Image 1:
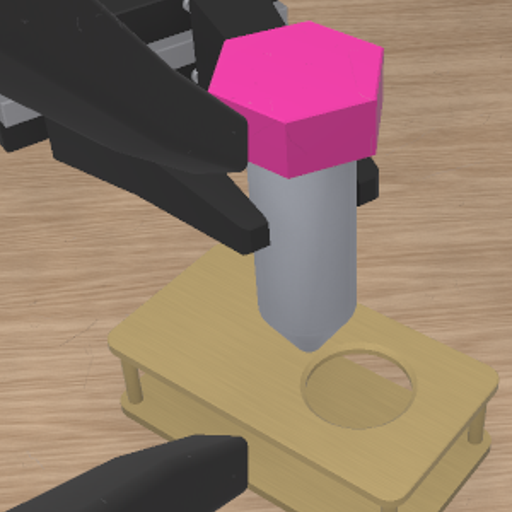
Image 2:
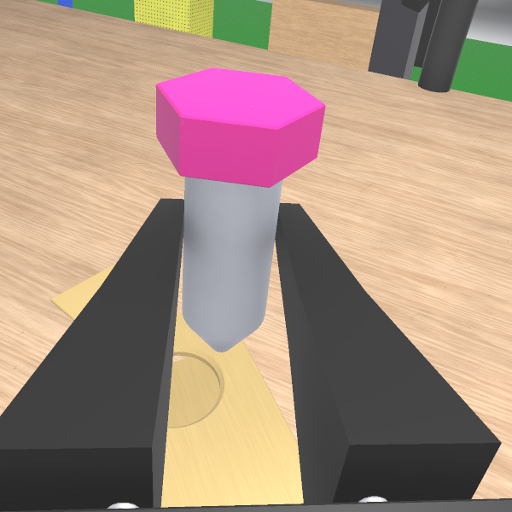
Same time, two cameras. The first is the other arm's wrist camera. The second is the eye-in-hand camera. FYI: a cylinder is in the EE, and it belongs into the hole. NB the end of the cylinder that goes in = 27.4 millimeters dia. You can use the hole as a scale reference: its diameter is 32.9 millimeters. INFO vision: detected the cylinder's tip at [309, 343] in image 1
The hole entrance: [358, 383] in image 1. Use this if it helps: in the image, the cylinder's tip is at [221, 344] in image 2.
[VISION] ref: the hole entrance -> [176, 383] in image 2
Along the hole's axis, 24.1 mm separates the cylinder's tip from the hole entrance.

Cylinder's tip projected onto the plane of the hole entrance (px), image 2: [217, 390]
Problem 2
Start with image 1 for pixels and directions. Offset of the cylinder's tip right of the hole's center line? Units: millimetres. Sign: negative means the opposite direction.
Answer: -14.5
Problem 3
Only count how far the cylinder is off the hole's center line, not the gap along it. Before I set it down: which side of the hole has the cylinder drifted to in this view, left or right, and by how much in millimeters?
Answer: Left, 14.5 millimeters
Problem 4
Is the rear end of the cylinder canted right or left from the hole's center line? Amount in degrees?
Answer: 0°
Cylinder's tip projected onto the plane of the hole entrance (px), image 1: [311, 399]
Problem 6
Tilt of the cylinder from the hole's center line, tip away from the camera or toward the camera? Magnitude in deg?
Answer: 0°
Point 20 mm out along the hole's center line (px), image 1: [358, 337]
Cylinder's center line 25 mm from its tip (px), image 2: [225, 288]
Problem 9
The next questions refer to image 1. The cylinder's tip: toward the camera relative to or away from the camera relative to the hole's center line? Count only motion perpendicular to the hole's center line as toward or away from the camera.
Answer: Toward
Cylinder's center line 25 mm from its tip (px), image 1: [306, 278]
